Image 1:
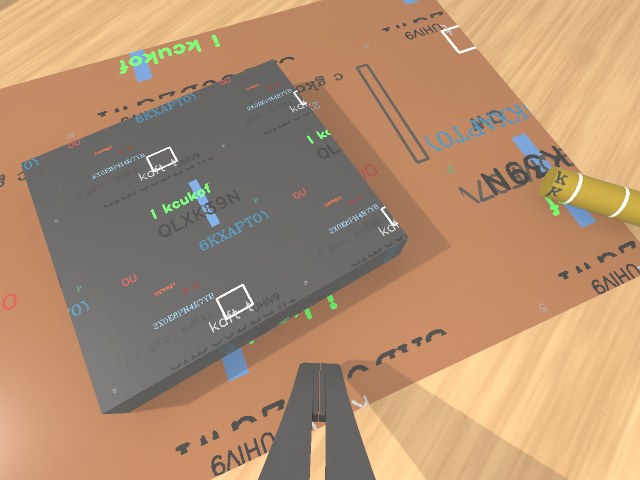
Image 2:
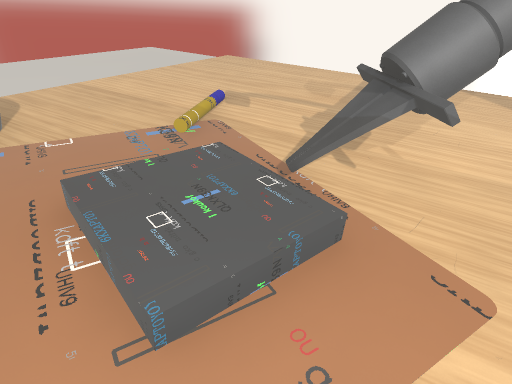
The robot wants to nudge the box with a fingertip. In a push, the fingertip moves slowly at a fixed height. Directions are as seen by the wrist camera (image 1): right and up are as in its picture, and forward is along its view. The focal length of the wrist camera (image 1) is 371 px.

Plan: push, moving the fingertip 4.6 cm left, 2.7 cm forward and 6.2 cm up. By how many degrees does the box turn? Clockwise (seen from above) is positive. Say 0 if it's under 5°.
0

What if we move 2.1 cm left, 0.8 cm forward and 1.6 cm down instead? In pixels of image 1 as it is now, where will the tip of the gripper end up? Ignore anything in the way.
(271, 397)
